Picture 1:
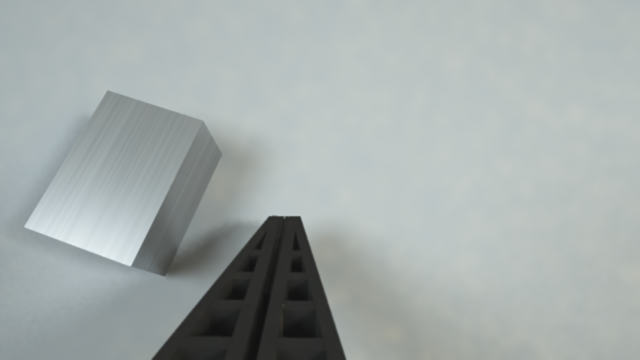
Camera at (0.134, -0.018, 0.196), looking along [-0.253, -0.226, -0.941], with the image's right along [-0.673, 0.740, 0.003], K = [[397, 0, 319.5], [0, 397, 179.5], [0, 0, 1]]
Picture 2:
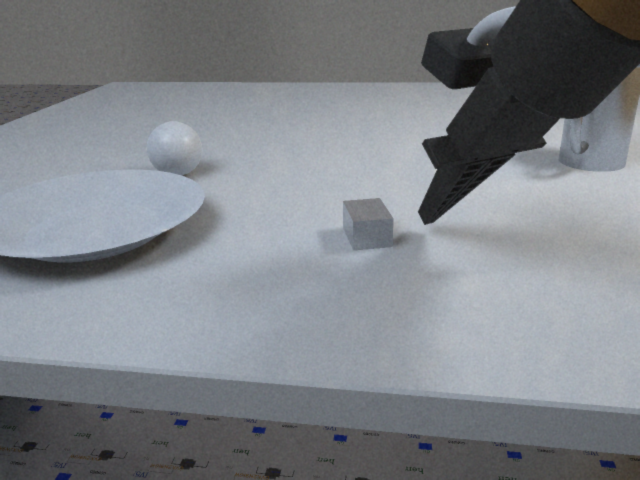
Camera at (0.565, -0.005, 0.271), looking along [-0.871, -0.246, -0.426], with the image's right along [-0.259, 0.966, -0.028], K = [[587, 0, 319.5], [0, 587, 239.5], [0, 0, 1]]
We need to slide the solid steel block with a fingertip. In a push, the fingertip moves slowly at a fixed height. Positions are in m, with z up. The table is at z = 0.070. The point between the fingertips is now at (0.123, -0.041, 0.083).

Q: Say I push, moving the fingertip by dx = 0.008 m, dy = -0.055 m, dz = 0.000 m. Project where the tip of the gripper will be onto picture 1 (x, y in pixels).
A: (141, 137)

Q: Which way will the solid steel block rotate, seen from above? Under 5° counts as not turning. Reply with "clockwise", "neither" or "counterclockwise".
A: counterclockwise

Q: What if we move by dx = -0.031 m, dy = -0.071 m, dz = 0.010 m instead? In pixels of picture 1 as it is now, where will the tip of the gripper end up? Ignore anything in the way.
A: (192, 15)

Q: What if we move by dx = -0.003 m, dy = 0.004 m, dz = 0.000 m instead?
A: (302, 238)
